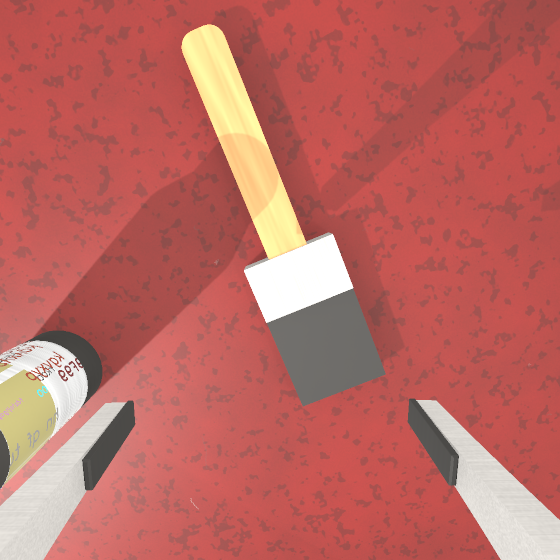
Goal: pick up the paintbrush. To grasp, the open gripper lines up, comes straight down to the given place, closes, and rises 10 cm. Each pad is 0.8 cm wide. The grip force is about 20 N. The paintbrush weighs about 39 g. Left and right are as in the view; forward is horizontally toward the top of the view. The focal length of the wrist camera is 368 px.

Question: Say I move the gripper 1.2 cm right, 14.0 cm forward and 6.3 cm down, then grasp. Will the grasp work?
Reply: No

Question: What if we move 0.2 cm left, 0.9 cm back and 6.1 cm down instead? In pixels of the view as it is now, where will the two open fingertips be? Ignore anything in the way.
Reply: [179, 360] and [355, 359]

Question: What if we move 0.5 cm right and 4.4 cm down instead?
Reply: [185, 355] and [381, 354]

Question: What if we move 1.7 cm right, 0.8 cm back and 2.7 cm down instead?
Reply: [208, 392] and [424, 390]

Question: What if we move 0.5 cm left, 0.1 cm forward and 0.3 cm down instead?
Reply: [121, 404] and [388, 402]
